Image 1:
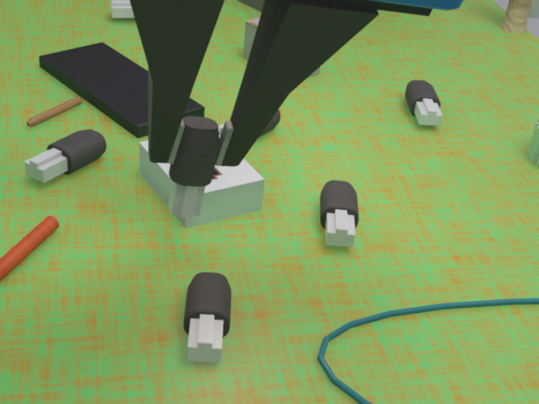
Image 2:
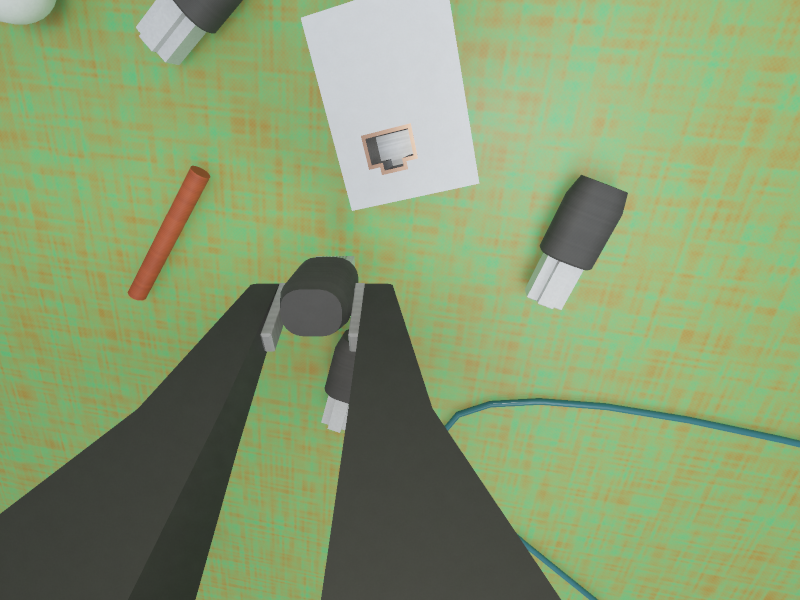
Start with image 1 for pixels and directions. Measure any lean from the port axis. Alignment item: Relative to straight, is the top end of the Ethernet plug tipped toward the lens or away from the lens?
The top end is tipped 4° away from the lens.

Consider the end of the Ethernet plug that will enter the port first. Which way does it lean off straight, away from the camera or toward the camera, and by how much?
Toward the camera, 4°

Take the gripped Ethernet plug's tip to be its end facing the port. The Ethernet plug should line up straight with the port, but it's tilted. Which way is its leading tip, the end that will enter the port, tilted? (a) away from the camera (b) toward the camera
b

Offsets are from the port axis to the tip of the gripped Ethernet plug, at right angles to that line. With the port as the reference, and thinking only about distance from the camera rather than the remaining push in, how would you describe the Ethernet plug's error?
Closer to the camera than the target

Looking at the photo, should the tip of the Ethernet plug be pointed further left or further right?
It should be pointed further right.

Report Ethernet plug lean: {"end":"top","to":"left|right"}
{"end":"top","to":"right"}

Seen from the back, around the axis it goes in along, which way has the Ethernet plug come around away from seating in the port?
Clockwise

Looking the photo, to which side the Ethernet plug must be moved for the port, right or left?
Right

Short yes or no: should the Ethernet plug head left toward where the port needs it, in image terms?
No
